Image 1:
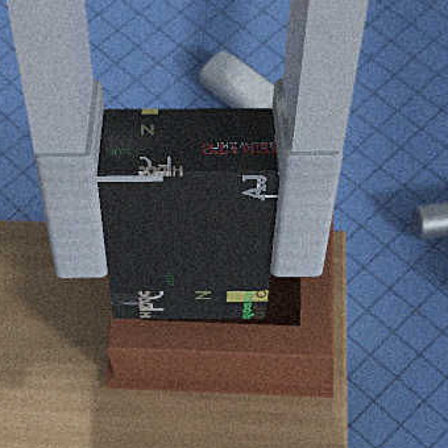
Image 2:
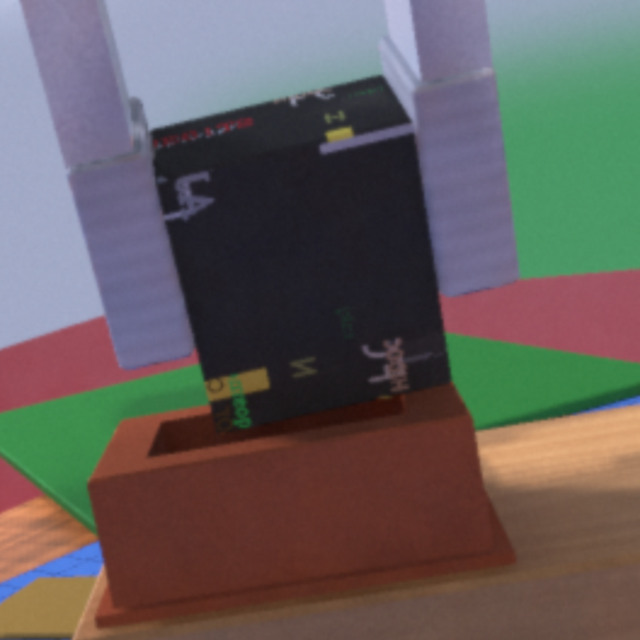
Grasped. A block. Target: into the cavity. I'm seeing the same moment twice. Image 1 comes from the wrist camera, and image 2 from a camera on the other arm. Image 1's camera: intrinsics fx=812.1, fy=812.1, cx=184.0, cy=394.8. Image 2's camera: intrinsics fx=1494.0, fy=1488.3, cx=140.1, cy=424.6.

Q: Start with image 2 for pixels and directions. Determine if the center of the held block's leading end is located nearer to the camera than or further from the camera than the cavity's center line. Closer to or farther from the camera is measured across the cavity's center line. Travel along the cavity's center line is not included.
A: Further

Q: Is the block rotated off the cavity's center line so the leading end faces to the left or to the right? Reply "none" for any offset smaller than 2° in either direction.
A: none

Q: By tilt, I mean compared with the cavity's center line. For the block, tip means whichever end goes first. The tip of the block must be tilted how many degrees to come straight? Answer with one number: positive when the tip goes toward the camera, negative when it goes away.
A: +18°

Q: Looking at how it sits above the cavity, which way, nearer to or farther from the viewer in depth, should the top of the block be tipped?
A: Away from the viewer

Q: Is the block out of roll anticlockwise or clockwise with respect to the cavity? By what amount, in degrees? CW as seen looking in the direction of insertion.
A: 4° anticlockwise
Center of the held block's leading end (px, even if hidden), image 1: x=188, y=286
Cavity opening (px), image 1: x=222, y=276
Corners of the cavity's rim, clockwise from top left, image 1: x=149, y=229, x=301, y=234, x=300, y=326, x=141, y=320
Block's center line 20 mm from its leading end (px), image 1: x=188, y=204
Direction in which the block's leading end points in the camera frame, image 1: [0.01, 0.61, 0.79]
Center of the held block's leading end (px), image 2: x=324, y=377
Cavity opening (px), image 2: x=277, y=417
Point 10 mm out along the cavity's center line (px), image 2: x=262, y=337
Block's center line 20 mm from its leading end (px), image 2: x=294, y=230
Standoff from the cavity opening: 3.2 mm
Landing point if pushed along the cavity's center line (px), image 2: x=328, y=401
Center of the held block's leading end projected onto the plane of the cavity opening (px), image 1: x=189, y=294
